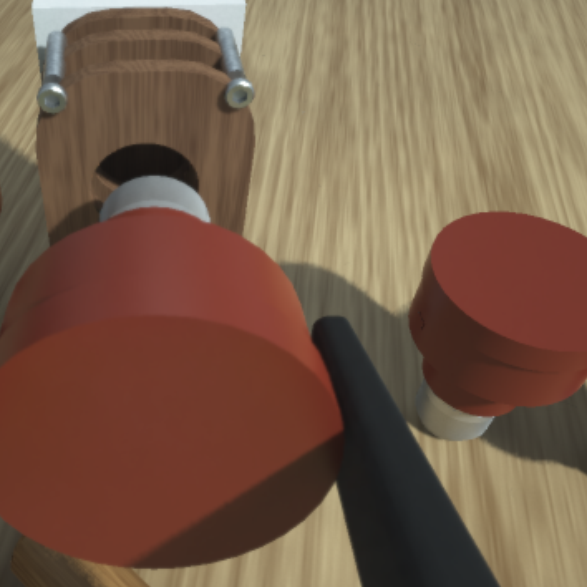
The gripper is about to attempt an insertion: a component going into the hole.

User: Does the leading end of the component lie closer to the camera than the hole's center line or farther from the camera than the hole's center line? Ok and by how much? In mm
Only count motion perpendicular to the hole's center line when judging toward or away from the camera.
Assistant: 0.7 mm farther

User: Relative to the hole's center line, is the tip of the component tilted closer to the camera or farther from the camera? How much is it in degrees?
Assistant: 11 deg farther

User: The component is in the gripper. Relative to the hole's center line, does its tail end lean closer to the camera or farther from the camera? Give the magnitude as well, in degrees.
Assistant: 11 deg closer

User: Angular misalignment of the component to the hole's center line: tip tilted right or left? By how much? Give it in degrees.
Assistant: 3 deg right

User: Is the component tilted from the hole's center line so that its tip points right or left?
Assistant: Right
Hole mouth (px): [144, 189]
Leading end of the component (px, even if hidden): [154, 214]
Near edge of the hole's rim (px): [140, 144]
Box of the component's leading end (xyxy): [111, 176, 196, 250]
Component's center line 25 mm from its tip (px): [154, 272]
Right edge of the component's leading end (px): [196, 212]
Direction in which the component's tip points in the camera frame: [0.00, -0.59, 0.81]
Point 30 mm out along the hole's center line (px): [150, 273]
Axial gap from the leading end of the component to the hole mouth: 9.4 mm
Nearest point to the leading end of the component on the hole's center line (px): [146, 213]
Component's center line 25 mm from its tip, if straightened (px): [160, 288]
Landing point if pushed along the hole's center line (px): [152, 191]
